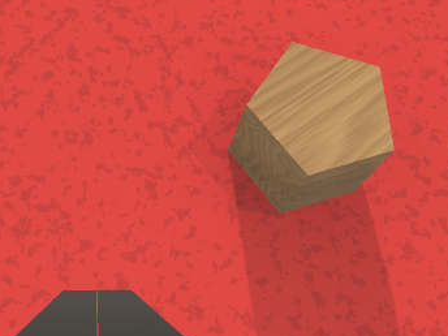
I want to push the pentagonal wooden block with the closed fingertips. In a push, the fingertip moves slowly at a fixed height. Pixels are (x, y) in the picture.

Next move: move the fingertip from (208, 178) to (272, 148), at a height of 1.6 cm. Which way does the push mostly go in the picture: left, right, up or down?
right

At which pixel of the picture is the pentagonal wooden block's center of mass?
(308, 130)

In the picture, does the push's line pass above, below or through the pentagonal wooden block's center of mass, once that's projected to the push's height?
Through it

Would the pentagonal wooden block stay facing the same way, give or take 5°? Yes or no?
Yes
